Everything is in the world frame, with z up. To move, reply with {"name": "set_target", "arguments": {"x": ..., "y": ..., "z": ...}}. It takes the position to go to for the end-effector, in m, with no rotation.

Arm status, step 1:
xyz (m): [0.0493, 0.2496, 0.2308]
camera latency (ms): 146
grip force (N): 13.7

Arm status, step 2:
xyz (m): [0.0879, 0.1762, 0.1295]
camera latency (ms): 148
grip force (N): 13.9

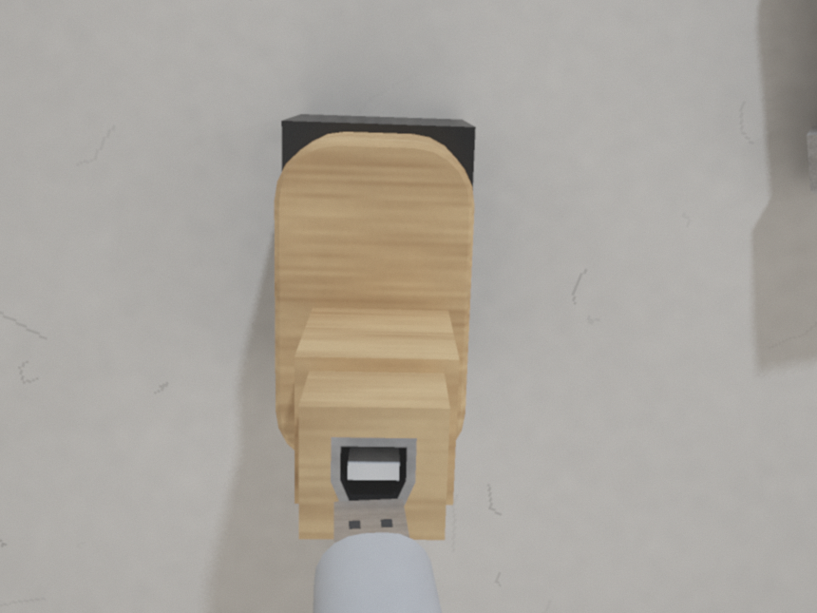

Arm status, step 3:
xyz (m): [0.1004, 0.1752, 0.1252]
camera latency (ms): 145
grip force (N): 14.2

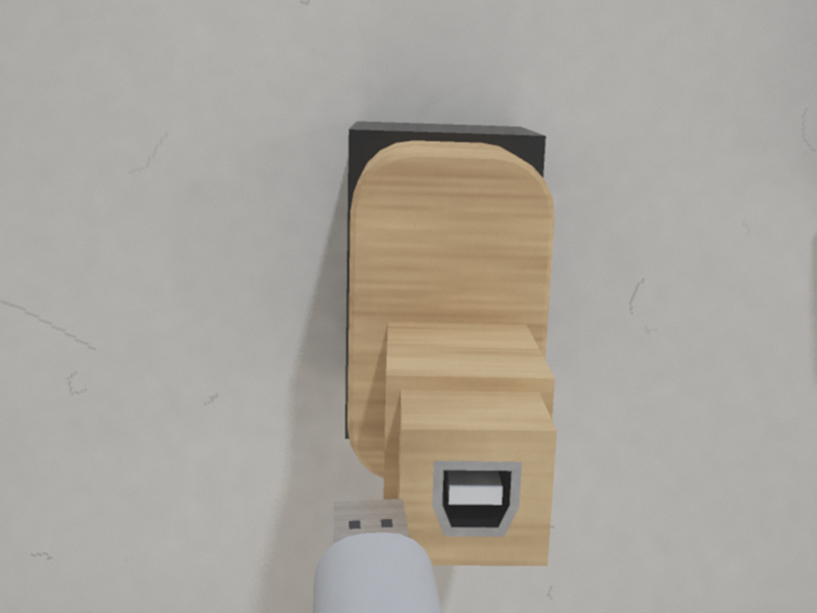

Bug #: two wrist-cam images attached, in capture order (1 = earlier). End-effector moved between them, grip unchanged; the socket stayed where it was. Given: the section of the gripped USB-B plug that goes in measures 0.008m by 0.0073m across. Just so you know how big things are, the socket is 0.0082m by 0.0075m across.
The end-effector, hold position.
{"name": "set_target", "arguments": {"x": 0.1004, "y": 0.1752, "z": 0.1252}}

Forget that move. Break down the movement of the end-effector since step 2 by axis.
[0.0125, -0.0010, -0.0043]
